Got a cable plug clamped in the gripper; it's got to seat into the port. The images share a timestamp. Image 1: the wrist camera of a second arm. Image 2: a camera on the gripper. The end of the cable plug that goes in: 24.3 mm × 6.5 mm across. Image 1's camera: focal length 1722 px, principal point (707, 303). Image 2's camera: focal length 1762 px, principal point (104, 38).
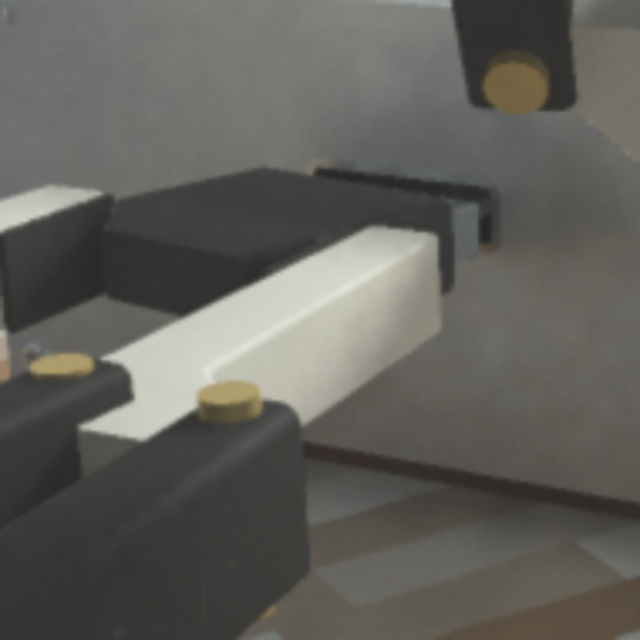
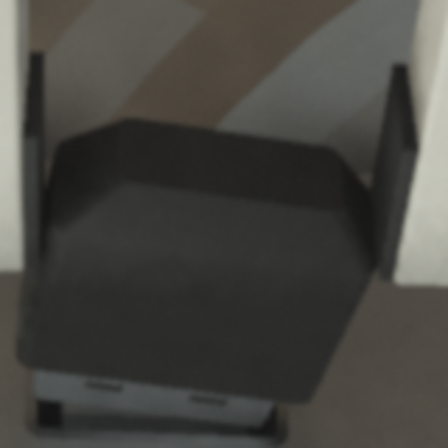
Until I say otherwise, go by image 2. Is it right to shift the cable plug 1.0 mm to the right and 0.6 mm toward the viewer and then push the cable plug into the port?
Not yet. Tilt the cable plug's tail end 8.7° to the left, pivoting on its leading end. Then make that move, and push it straight in.
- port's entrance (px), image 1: (401, 205)
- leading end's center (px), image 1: (399, 215)
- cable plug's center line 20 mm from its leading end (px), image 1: (283, 248)
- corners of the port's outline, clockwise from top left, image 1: (313, 166), (491, 187), (492, 245), (316, 222)
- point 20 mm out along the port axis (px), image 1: (308, 247)
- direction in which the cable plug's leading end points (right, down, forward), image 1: [0.50, -0.22, 0.84]
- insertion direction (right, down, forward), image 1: [0.37, -0.29, 0.88]
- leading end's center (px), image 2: (148, 386)
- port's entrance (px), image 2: (156, 404)
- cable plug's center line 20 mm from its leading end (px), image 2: (190, 273)
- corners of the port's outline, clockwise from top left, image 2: (38, 370), (275, 380), (278, 438), (35, 428)
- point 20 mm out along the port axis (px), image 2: (168, 282)
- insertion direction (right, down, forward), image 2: [-0.04, 0.73, 0.68]
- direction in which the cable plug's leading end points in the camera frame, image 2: [-0.18, 0.69, 0.70]
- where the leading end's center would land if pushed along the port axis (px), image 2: (147, 398)
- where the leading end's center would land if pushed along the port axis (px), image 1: (408, 211)
